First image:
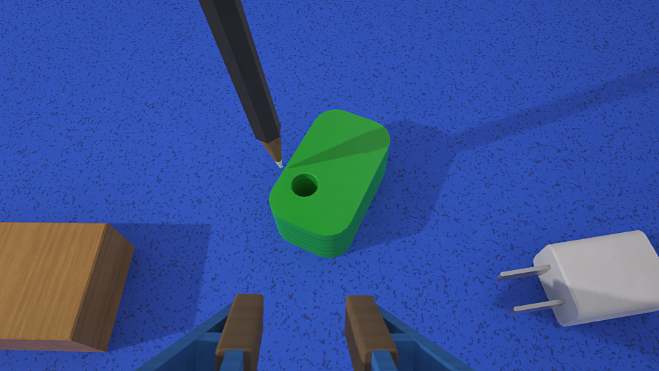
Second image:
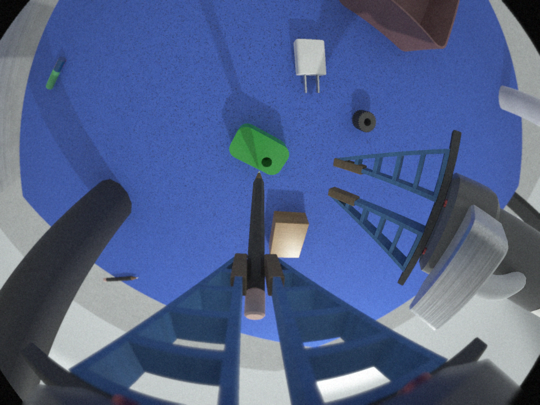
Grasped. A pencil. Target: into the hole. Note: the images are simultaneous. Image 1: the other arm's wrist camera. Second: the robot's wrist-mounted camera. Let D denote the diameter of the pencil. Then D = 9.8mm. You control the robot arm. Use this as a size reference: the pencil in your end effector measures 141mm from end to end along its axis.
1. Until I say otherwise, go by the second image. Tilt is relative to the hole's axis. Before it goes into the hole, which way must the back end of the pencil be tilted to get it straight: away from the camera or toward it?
The back end must be tilted 4.2° toward the camera.
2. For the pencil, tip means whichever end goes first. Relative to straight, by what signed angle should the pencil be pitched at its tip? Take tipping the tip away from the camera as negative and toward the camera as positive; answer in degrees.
-4.2°
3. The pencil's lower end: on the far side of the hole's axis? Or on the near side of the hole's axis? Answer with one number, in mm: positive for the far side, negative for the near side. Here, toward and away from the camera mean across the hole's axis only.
+8.3
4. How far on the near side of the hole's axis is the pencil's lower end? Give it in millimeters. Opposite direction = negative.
-8.3
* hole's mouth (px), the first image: (304, 184)
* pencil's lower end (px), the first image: (281, 166)
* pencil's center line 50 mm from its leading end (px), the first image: (246, 71)
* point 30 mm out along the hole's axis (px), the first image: (297, 137)
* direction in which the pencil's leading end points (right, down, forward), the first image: [0.11, 0.52, 0.85]
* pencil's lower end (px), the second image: (259, 171)
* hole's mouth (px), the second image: (266, 162)
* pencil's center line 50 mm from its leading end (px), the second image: (258, 200)
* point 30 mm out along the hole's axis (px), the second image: (268, 174)
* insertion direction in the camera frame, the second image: [-0.04, -0.54, 0.84]
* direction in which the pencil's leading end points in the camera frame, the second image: [-0.01, -0.60, 0.80]
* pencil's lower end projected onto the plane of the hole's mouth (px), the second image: (259, 170)
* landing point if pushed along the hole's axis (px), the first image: (281, 169)
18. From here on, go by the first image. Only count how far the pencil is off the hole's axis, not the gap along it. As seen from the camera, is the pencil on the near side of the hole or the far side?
far
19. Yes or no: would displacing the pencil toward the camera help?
Yes
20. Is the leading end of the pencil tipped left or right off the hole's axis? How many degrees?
right, 4.0°
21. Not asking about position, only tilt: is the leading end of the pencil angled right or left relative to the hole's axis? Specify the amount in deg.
right, 4.0°
